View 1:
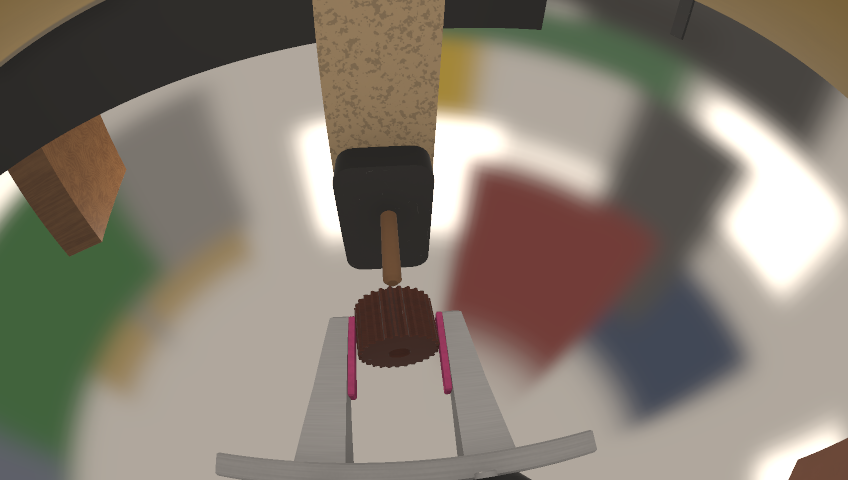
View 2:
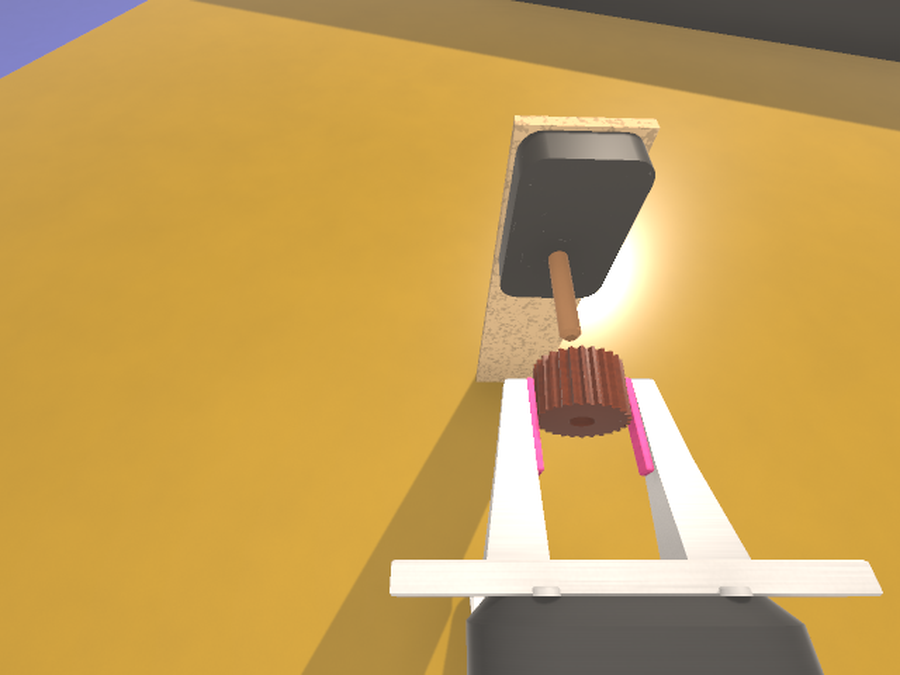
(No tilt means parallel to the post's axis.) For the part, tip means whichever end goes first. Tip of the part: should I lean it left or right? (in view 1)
Right.
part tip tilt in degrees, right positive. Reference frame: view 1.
-3
